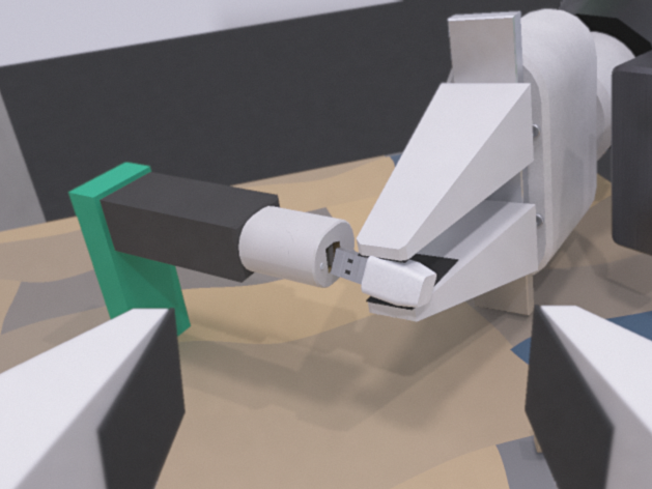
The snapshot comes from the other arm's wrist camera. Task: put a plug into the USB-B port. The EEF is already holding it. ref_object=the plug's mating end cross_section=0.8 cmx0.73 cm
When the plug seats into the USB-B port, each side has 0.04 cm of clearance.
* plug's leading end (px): [338, 259]
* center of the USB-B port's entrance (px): [333, 255]
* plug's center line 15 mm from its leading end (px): [381, 274]
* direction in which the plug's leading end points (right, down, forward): [-0.86, -0.32, 0.40]
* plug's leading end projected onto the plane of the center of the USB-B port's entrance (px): [331, 257]
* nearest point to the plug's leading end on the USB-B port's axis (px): [341, 257]
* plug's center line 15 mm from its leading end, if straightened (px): [381, 268]
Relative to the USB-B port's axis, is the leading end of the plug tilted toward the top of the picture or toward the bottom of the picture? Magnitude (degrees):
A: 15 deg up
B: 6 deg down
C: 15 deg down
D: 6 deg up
D
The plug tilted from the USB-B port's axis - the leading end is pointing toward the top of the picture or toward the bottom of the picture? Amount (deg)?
6 deg up
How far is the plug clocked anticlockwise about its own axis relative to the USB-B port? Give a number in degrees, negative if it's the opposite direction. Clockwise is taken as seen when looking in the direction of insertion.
-23
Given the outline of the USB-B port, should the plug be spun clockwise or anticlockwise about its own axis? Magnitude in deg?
23 deg anticlockwise
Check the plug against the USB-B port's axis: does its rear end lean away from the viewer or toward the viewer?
away
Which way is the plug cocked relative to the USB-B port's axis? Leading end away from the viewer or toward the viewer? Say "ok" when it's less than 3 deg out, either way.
toward
